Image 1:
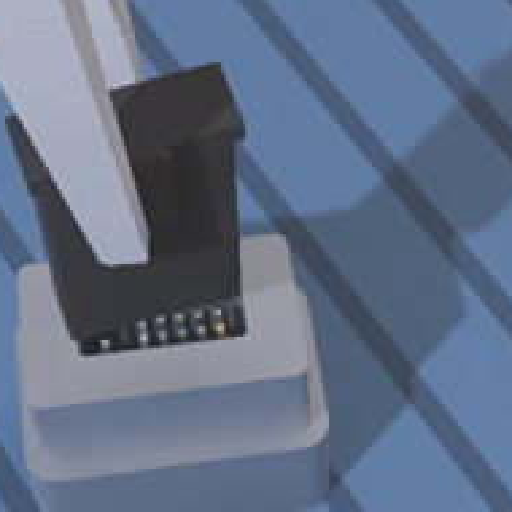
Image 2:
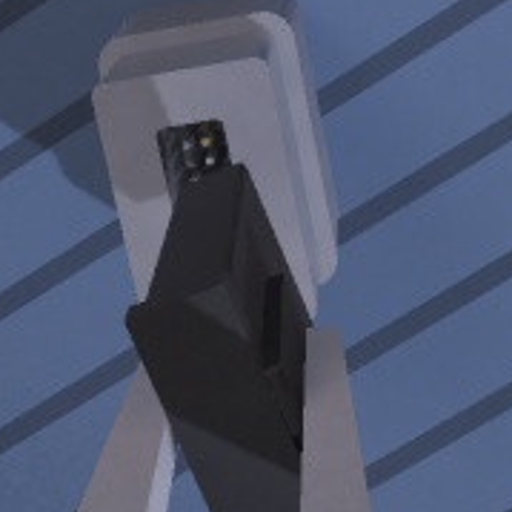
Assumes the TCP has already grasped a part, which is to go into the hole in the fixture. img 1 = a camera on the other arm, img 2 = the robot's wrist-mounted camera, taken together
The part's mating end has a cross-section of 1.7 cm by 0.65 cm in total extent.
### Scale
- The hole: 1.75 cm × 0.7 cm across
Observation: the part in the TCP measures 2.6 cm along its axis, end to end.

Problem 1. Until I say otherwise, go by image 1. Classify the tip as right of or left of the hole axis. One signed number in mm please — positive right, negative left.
-0.8
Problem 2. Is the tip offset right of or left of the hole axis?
Left
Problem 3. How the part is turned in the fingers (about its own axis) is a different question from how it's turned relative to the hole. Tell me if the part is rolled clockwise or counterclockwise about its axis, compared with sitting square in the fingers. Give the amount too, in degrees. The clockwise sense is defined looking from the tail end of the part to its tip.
Counterclockwise, 20°
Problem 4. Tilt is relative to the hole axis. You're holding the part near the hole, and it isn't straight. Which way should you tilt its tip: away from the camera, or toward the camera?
toward
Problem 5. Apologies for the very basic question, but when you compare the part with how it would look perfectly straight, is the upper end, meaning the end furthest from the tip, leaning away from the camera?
No
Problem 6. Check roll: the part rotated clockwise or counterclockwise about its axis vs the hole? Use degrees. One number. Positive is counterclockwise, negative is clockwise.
+11
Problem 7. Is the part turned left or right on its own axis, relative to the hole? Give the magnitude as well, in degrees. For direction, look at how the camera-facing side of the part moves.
Right, 11°
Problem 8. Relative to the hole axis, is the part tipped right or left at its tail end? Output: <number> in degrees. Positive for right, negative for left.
+1
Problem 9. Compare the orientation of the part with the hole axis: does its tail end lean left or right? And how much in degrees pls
Right, 1°
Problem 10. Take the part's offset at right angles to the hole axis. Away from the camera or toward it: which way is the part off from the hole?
toward
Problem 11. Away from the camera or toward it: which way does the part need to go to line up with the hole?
away
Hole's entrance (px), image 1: (160, 318)
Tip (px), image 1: (148, 291)
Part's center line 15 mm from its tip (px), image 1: (135, 197)
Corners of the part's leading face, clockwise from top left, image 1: (53, 289), (222, 241), (243, 294), (71, 344)
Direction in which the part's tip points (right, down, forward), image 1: [-0.03, 0.44, 0.90]
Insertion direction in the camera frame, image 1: [-0.01, 0.48, 0.88]
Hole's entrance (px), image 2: (205, 205)
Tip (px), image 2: (246, 256)
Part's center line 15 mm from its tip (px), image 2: (237, 342)
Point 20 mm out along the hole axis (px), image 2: (173, 303)
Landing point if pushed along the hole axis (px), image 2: (258, 202)
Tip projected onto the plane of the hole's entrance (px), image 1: (159, 362)
